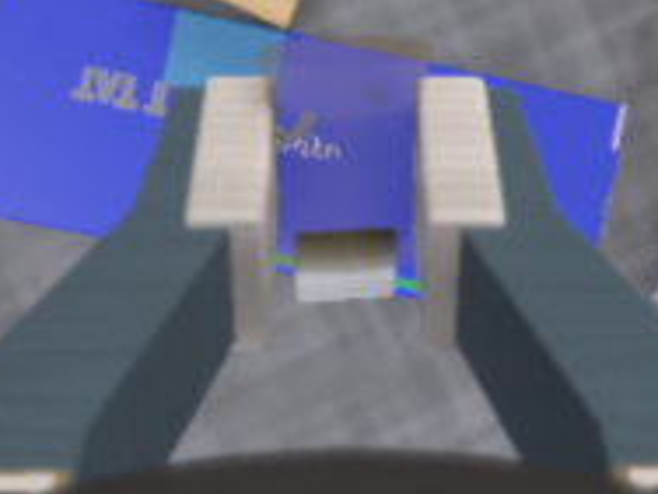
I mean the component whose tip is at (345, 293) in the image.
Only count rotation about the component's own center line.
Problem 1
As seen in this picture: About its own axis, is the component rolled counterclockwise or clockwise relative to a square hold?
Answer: counterclockwise
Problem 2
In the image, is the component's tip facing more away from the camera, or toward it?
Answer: away
